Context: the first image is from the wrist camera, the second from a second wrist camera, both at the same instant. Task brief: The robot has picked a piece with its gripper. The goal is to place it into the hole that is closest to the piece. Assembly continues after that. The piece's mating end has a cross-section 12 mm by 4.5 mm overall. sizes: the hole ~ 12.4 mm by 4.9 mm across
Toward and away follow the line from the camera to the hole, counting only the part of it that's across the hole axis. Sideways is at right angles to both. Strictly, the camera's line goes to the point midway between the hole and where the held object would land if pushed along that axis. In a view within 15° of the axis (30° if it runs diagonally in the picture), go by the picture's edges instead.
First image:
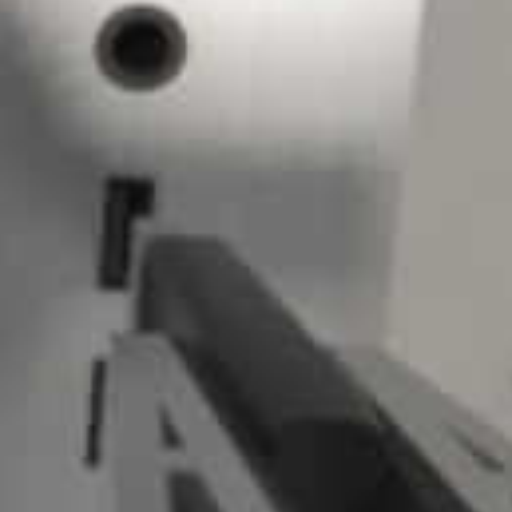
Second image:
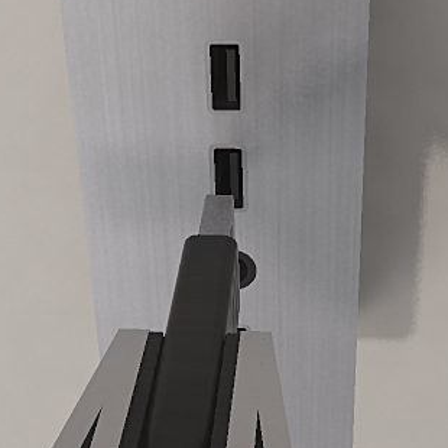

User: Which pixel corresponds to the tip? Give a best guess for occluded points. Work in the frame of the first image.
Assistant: (153, 279)
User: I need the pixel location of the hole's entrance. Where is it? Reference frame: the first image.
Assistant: (126, 234)
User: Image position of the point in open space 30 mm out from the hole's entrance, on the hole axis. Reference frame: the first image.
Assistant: (192, 346)
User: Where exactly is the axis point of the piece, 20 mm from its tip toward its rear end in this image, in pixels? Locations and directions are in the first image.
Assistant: (203, 351)
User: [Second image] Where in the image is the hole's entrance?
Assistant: (228, 178)
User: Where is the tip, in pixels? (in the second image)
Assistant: (221, 224)
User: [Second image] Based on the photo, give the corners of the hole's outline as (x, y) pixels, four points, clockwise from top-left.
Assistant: (213, 148), (241, 148), (243, 208), (216, 208)
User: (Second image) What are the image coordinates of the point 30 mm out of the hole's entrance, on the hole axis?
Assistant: (209, 290)
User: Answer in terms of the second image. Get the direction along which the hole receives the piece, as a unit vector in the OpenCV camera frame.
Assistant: [0.02, -0.41, 0.91]
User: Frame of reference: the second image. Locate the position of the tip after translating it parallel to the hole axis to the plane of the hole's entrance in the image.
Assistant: (228, 178)
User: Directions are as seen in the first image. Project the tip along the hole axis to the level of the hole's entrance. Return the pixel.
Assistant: (126, 234)
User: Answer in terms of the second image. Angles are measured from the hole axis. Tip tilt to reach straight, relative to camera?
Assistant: 3° away from the camera.
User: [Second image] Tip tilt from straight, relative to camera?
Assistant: 3° toward the camera.
